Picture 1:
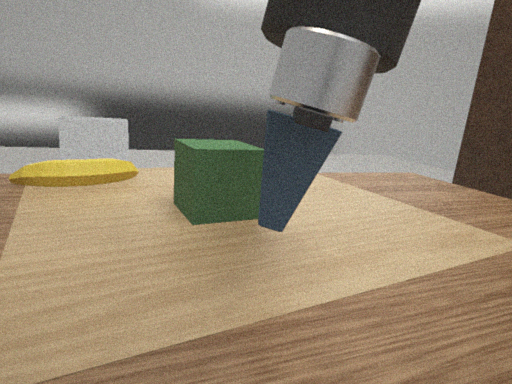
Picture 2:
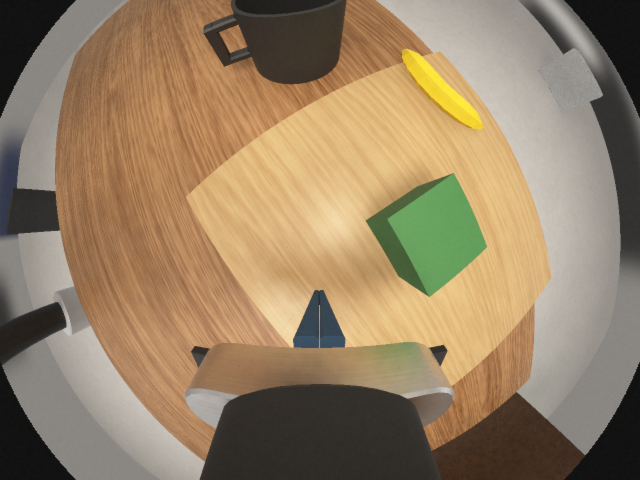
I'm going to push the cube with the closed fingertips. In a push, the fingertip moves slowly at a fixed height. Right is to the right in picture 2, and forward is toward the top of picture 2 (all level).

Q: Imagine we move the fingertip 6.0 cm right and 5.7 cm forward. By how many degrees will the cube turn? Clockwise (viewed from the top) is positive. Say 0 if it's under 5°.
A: 26

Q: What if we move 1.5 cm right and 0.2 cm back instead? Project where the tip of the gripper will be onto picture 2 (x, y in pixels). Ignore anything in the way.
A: [339, 301]

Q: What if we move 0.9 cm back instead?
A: [319, 309]

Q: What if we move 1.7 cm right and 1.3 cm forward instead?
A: [341, 282]

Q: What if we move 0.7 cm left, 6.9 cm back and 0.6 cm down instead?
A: [311, 365]

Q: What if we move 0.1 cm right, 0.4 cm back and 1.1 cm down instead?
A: [319, 298]
